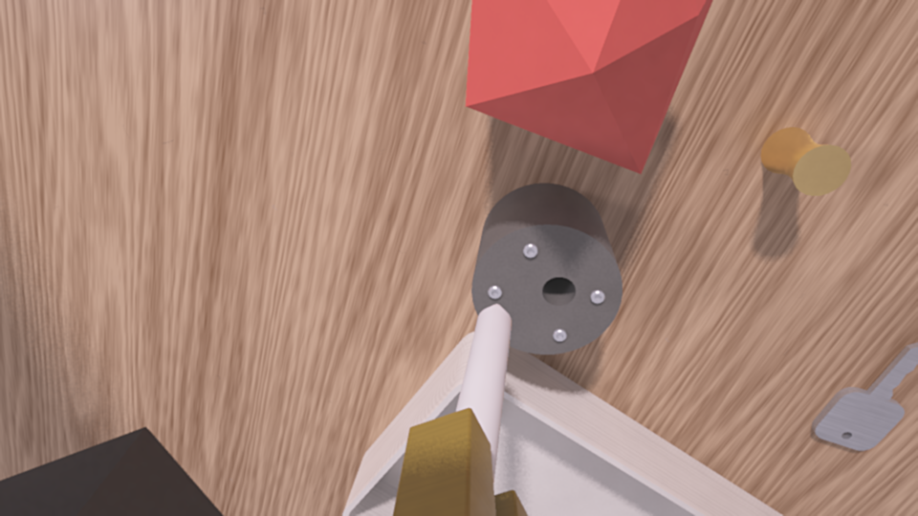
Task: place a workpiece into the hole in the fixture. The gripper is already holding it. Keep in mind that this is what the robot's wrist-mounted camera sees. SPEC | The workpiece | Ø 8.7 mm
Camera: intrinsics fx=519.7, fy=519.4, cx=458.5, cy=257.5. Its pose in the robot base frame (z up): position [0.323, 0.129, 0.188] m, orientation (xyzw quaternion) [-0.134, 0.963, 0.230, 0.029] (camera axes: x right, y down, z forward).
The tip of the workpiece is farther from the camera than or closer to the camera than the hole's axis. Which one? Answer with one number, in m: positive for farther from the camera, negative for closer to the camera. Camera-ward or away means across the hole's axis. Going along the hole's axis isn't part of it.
-0.0110
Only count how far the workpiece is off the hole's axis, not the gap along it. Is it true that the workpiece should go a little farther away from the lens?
Yes
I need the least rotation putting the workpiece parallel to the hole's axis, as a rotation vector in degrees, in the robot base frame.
[-3, -2, 0]
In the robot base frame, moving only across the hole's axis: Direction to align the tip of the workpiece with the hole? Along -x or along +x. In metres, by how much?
0.0205 m -x
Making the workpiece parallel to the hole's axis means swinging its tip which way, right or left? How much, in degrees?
1 deg left
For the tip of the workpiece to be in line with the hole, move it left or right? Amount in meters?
0.0179 m right
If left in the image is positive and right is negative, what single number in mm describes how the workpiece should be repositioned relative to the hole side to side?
-17.9 mm
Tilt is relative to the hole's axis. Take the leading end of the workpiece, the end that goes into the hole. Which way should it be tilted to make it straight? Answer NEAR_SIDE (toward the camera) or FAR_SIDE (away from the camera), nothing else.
NEAR_SIDE
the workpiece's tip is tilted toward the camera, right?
no
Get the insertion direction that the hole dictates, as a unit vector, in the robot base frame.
[0.00, 0.00, -1.00]
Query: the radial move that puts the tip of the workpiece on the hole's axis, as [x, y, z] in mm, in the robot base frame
[-20.5, 4.8, 0.0]
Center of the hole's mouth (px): (558, 291)
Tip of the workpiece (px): (496, 307)
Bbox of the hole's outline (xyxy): [542, 276, 575, 305]
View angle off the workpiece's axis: 28 deg
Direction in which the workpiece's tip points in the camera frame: [0.15, -0.38, 0.91]
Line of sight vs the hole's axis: 30 deg
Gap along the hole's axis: 0.0280 m
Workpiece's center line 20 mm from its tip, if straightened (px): (492, 352)
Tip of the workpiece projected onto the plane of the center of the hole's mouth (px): (501, 261)
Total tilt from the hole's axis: 4 deg
